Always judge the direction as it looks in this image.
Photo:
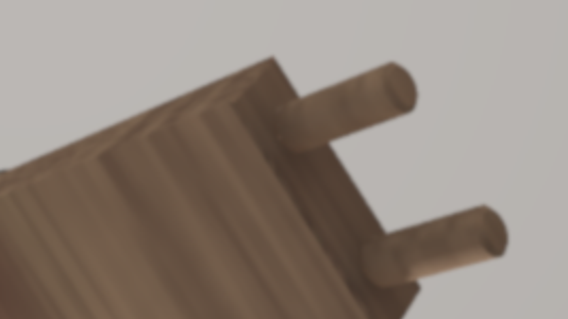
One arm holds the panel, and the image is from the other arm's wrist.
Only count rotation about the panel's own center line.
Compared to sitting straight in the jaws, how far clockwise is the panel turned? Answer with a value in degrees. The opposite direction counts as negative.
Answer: -25.8
